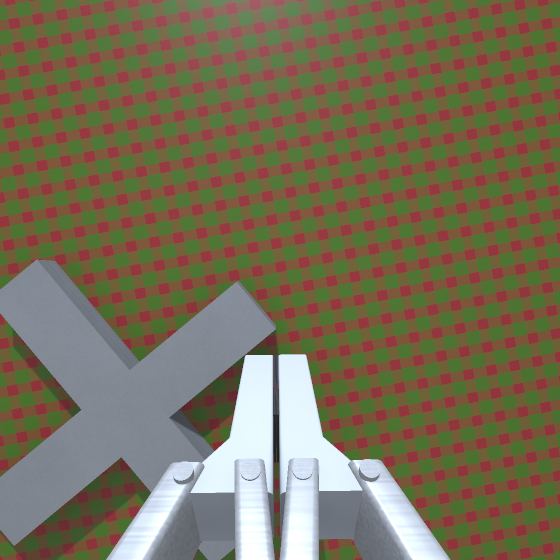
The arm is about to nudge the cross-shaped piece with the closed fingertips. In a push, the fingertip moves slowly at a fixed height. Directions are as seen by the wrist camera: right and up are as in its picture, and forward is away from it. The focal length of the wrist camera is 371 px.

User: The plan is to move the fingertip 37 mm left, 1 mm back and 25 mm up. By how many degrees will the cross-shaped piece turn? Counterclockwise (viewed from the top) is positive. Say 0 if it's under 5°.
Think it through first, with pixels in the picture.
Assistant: The push goes from [275, 378] to [167, 303].
In the picture, it goes mostly left.
The center of mass is at [131, 408].
The push's line passes above the center of mass.
Pushing left, above the center of mass, turns it counterclockwise.
Answer: 35
